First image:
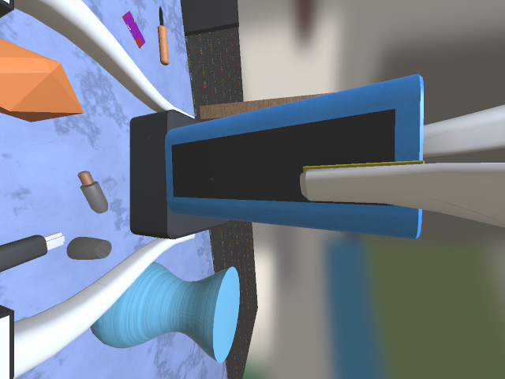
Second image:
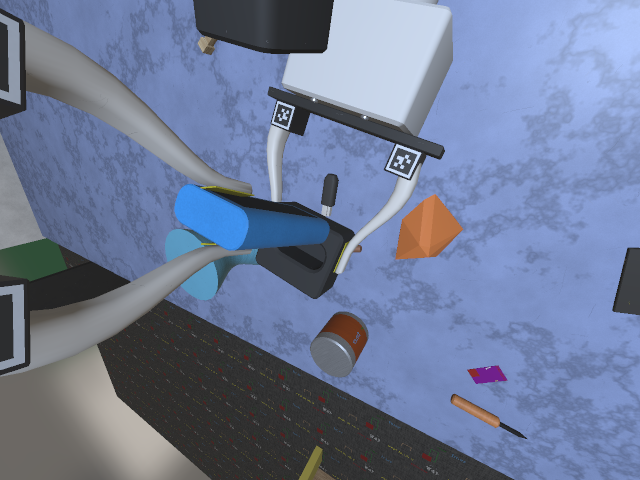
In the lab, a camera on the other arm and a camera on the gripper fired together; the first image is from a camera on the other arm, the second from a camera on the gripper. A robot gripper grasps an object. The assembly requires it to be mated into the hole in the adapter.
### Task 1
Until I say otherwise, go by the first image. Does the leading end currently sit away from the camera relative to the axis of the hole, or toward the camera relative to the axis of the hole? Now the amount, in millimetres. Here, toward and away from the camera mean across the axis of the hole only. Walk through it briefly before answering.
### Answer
The first image: leading end at (181, 172), hole at (203, 172)
The second image: leading end at (304, 224), hole at (298, 248)
Let g be the gap along the axis, d the offset away from the first image's camera, and s the offset downward in the first image
s ≈ -0.7 mm
In the first image it looks -9.9 mm out along the axis: 0.79 g + 0.61 d = -9.9
In the second image it looks -14.7 mm across the axis (down is positive): 0.79 d - 0.62 s = -14.7
Solving: g = 2.3 mm, d = -19.2 mm
Answer: Toward, 19.2 mm
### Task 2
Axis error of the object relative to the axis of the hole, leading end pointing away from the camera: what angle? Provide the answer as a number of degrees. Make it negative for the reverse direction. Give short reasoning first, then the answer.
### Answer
If it were straight, the object would be seen about 47° from end-on
It's seen about 40° from end-on
Its tail end leans 47 - 40 = 7° toward the camera, so its leading end points away from the camera
Answer: +7
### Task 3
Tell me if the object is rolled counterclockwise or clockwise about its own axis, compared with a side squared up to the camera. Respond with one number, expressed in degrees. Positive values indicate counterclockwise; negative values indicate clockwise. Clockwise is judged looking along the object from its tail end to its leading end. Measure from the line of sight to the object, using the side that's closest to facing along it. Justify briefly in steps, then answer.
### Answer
Across its leading end, its midline runs from (180, 131) to (182, 212)
Square to the camera, that would run from (177, 130) to (184, 211)
So it's rolled about 4° clockwise
Answer: -4
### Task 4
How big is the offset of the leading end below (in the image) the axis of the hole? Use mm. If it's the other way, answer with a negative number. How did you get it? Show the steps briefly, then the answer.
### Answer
Leading end at (181, 172), hole at (203, 172)
Gap along the axis ≈ 2.3 mm
Pushed straight in, it lands at (177, 172)
Its miss has a component of 1.4 px up in the image
Scale that way ≈ 1.97 px/mm
Offset = 1.4 / 1.97 = 0.7 mm
Answer: -0.7
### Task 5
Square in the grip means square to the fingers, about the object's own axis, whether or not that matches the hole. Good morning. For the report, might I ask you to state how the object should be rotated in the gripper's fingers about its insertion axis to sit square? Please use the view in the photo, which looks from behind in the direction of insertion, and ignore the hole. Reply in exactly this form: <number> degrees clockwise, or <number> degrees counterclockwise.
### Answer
24 degrees counterclockwise
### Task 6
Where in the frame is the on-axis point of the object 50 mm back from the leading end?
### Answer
(280, 166)
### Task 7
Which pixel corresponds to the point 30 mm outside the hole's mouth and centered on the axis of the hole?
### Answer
(252, 170)
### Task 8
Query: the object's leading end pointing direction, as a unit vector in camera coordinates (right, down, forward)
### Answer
[-0.85, -0.01, 0.53]
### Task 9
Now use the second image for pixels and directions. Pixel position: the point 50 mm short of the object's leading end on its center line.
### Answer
(262, 220)
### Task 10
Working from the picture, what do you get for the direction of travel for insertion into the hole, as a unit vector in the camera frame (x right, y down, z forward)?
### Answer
[0.43, -0.14, 0.89]
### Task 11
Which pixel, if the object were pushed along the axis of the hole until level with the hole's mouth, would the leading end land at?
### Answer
(305, 223)
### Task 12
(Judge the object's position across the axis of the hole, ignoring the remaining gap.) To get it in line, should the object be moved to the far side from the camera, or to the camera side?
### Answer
To the far side from the camera, 11.2 mm.
